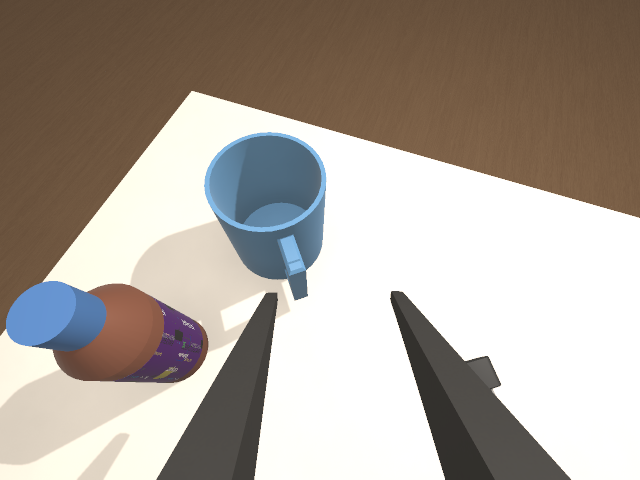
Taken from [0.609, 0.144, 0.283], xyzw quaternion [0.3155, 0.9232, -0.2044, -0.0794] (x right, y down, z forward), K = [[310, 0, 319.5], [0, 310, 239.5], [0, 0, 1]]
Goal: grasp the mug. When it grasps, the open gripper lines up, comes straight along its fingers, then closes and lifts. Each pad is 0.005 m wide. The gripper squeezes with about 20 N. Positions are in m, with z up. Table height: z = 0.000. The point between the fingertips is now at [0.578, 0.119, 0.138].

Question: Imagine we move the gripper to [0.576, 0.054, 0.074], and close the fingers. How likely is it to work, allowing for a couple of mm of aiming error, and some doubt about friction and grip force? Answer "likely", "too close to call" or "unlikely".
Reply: likely

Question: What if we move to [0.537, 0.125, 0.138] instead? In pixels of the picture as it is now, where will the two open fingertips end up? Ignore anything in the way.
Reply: [350, 256] and [456, 255]

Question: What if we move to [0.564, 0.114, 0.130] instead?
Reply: [294, 276] and [398, 275]

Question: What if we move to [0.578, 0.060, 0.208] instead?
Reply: [153, 102] and [315, 103]

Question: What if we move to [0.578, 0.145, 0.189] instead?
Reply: [309, 319] and [488, 317]

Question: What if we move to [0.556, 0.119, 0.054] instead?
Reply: [313, 308] and [386, 308]

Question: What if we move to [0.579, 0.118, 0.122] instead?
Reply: [276, 304] and [379, 302]

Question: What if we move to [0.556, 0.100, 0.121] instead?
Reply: [293, 255] and [388, 254]

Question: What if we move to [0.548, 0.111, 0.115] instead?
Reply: [316, 266] and [409, 265]
